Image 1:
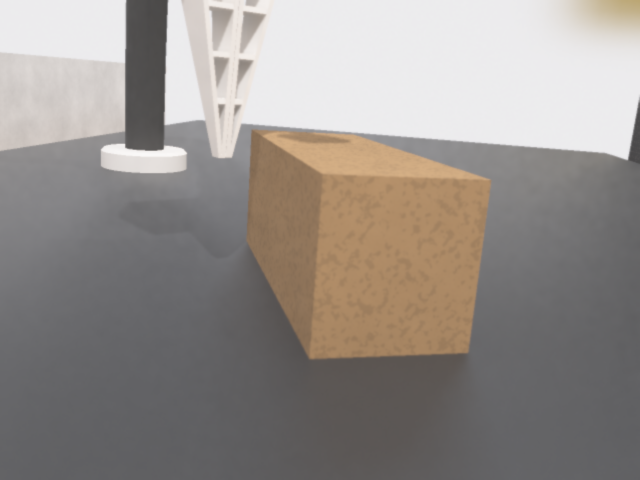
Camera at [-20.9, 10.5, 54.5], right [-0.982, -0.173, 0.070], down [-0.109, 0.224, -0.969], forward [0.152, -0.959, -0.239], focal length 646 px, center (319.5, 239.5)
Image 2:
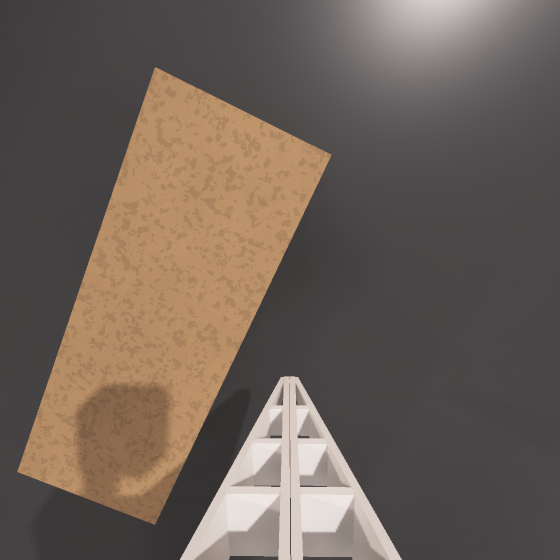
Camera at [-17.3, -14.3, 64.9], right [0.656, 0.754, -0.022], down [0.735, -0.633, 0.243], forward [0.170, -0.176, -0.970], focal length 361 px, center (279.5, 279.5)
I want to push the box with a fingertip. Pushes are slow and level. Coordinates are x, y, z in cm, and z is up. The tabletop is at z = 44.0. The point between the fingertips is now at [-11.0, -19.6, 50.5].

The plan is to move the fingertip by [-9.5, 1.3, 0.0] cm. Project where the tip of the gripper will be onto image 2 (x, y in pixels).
[154, 196]

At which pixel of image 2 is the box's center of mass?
[180, 305]

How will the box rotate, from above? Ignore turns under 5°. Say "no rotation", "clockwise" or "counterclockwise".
counterclockwise
